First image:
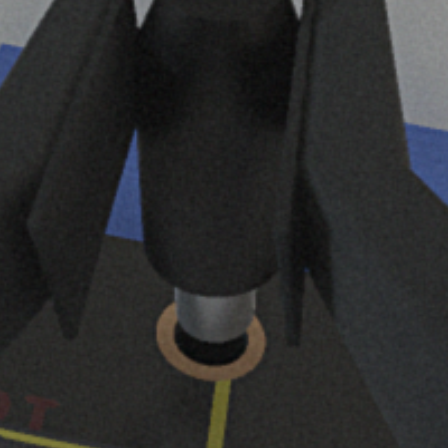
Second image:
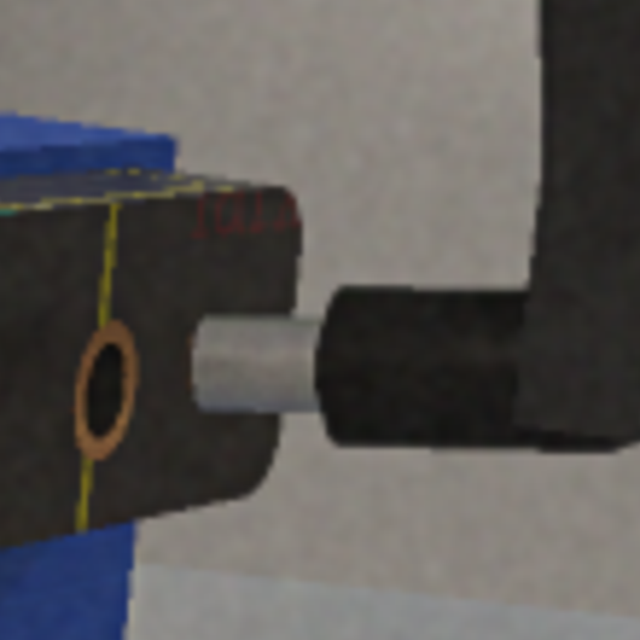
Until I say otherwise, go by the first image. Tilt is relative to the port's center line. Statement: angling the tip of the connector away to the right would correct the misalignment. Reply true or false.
false
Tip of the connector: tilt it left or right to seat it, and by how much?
Left by 5.8°
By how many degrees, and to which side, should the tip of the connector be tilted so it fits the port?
5.8° to the left
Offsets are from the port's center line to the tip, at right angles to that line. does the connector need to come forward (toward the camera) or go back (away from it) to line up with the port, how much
back, 4 mm
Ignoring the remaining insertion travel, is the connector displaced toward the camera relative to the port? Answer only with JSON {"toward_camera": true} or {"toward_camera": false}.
{"toward_camera": true}
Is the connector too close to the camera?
Yes.
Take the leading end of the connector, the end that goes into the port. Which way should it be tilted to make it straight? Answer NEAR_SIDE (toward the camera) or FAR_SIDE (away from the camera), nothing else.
NEAR_SIDE
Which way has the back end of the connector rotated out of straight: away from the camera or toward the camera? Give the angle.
Toward the camera, 6.5°
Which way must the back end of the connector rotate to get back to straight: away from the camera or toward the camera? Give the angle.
Away from the camera, 6.5°
